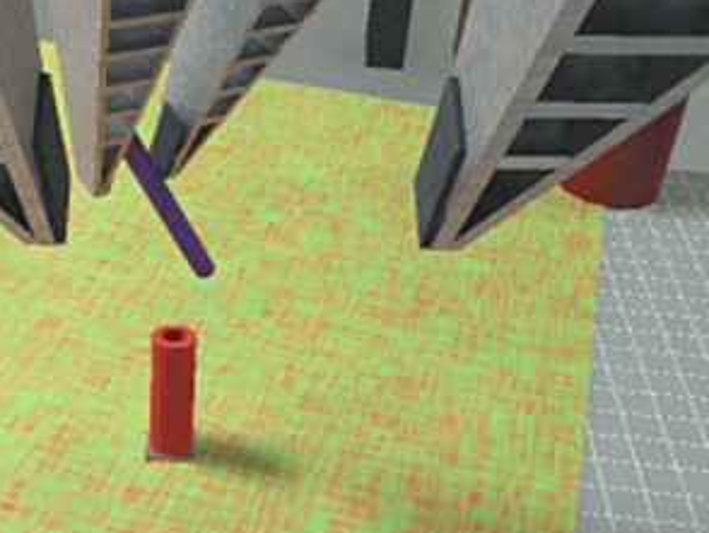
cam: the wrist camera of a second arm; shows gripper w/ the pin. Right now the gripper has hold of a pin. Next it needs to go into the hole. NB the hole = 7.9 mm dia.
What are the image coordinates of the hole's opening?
(174, 335)
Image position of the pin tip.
(204, 269)
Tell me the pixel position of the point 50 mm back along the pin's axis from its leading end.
(133, 150)
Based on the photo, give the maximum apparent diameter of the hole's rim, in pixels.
27 px
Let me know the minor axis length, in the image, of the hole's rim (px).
14 px
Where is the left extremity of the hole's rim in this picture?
(160, 335)
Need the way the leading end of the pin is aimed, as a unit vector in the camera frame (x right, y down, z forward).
[0.37, 0.57, 0.73]
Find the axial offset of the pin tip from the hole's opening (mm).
21 mm
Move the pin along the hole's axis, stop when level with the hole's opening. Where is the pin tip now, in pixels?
(202, 334)
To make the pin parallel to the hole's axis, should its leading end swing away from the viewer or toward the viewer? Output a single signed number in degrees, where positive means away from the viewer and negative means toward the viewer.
-24
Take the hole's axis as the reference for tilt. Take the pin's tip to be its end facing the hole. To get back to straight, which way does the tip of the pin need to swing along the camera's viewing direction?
Toward the camera
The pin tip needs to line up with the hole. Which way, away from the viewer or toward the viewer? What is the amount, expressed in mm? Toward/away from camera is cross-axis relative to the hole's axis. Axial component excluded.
toward, 1 mm
